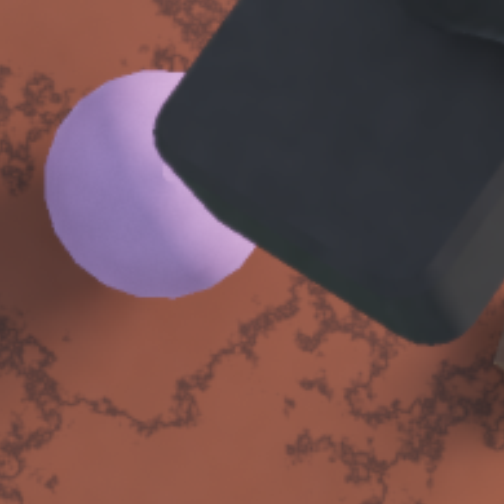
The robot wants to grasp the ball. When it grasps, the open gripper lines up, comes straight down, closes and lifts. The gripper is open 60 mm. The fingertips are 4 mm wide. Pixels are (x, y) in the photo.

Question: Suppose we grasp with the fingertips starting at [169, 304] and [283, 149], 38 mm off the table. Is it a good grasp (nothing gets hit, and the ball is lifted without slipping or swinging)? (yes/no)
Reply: no
